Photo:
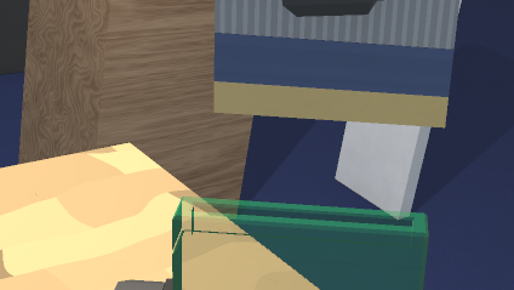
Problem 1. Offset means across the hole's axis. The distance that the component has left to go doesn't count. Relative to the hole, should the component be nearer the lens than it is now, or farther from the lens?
Farther
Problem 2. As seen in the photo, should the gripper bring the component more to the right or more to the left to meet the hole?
It should bring it more to the left.
